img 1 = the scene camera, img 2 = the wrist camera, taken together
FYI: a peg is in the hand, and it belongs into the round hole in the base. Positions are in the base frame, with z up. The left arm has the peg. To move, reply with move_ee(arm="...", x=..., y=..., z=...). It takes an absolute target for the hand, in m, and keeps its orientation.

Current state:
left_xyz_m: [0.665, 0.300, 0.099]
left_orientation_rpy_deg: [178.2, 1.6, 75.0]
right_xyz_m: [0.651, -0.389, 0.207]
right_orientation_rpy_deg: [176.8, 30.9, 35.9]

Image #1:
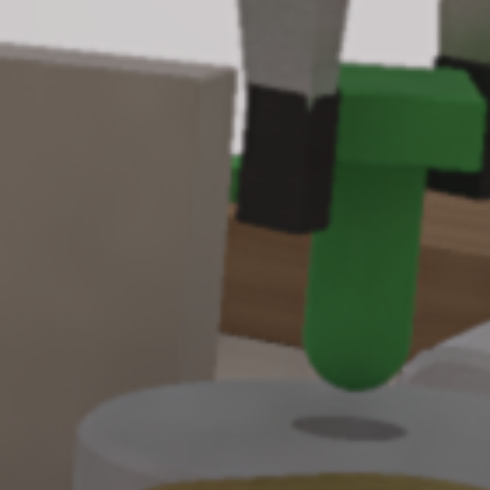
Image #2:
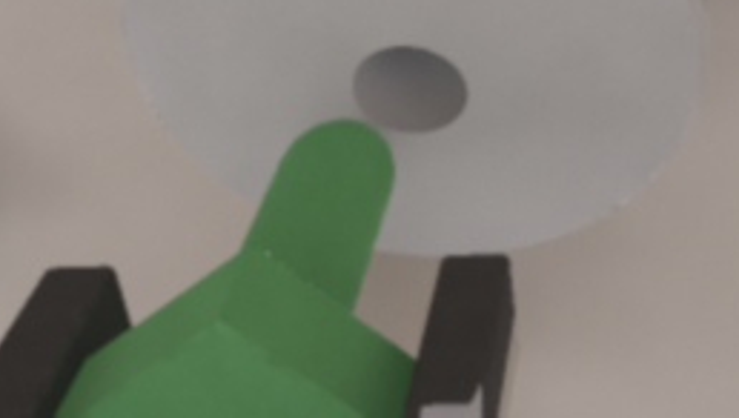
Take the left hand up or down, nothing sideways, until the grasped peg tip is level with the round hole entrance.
move_ee(arm="left", x=0.665, y=0.300, z=0.096)
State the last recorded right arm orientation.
[176.8, 30.9, 35.9]
